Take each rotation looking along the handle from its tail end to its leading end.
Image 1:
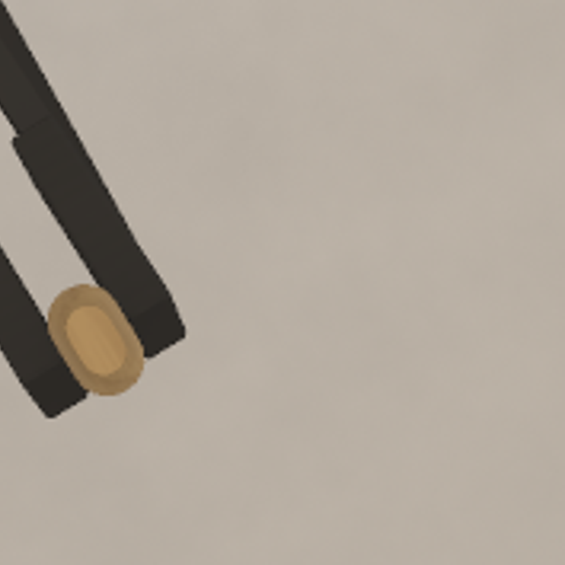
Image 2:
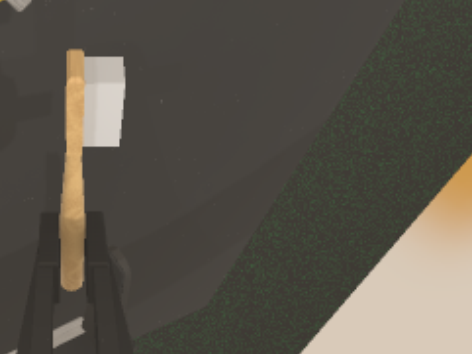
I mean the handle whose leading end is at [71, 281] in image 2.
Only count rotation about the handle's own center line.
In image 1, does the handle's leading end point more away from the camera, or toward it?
Toward

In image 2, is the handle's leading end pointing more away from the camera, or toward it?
Away
